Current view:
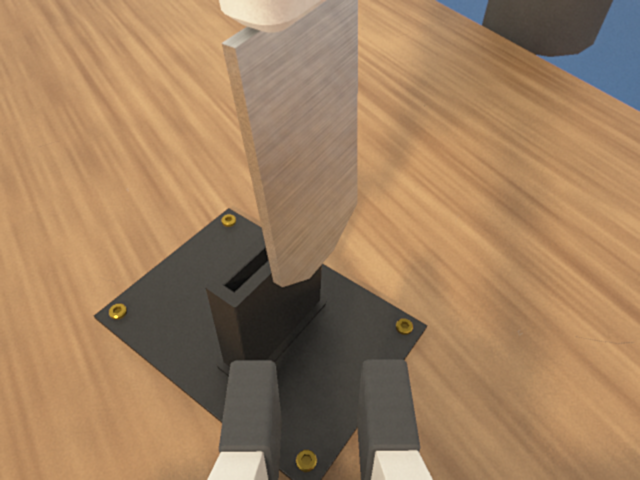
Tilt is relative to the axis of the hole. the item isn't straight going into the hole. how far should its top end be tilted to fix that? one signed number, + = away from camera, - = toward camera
+2°
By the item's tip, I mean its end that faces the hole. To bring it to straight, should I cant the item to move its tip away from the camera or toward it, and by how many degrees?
Tip toward the camera, 2°
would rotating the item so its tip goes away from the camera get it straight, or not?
no
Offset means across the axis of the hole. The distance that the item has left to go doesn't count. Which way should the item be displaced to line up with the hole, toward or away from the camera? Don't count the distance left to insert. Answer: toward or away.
away
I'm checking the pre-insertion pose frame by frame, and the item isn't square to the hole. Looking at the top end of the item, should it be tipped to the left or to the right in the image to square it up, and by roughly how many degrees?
To the right, about 5°
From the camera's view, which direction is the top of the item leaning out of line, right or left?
Left
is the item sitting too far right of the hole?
yes
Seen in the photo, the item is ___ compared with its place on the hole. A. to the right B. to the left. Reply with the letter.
A
